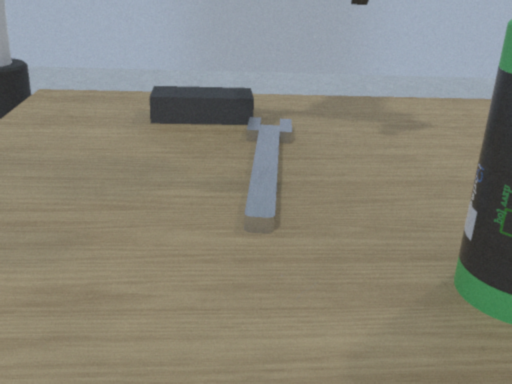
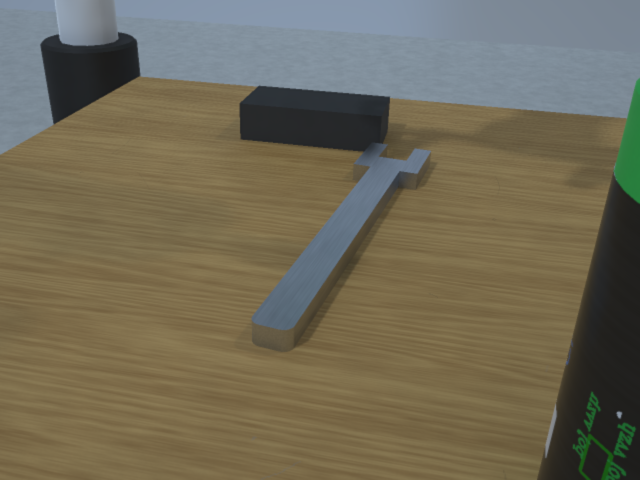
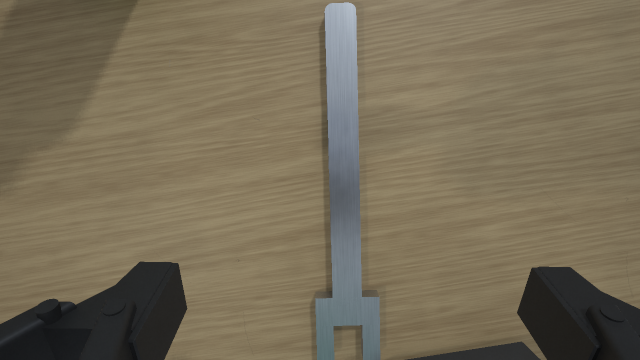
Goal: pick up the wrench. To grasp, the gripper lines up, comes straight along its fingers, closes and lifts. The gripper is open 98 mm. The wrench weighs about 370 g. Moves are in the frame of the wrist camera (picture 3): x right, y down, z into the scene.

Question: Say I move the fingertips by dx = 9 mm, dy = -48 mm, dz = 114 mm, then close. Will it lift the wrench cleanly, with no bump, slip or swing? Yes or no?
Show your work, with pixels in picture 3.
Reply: Open fingertips: (269, 151) and (431, 153)
Their height above the table: 7 mm
Way in: clear.
The fingers overlap it by 7 mm from their tips.
Width at the pads: 18 mm
Once gripped, the pads press on it head-on.
Weight: about 370 g
Center of mass: (344, 205)
The pads can hold that.
Answer: Yes
